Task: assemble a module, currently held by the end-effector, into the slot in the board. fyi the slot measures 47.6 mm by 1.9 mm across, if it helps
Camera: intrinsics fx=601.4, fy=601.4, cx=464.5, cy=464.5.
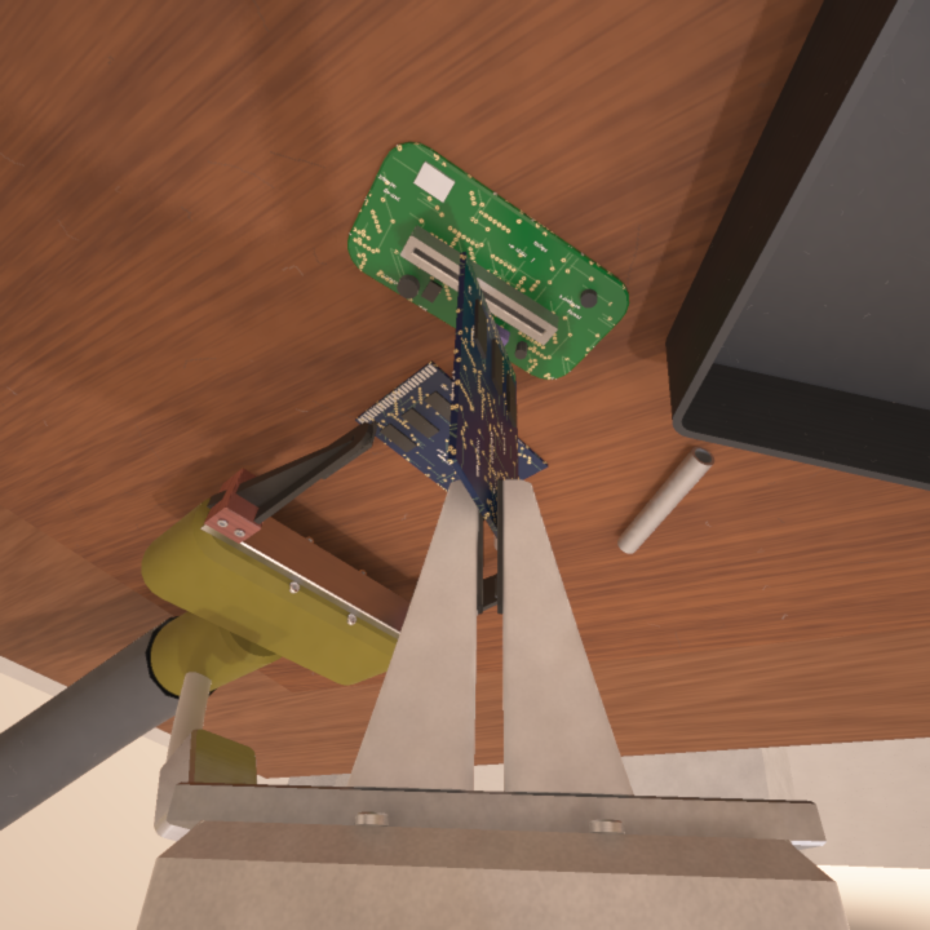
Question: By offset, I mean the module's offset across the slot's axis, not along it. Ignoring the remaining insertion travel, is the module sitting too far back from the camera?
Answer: No.

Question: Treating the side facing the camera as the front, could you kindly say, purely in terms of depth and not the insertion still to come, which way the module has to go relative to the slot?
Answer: Toward the back

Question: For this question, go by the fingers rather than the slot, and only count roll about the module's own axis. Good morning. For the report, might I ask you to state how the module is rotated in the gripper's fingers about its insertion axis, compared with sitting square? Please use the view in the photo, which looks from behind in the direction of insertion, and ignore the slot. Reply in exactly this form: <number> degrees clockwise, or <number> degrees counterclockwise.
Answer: 18 degrees counterclockwise

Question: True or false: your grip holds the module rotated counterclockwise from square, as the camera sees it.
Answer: True

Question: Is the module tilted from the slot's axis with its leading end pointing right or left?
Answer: left

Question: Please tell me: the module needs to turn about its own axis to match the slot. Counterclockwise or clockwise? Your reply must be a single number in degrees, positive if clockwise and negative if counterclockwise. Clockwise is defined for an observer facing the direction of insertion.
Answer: -41

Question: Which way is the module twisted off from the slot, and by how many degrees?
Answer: Clockwise, 41°

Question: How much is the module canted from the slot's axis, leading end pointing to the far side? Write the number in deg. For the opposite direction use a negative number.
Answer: -5

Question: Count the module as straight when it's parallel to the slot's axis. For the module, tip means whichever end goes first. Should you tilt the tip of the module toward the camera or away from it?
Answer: away
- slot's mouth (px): x=480, y=293
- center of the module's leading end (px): x=491, y=320
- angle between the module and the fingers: 0°
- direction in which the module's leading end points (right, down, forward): [0.03, -0.80, 0.59]
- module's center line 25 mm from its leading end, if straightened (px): x=477, y=374
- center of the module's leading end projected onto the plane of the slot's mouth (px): x=499, y=288
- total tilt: 11°
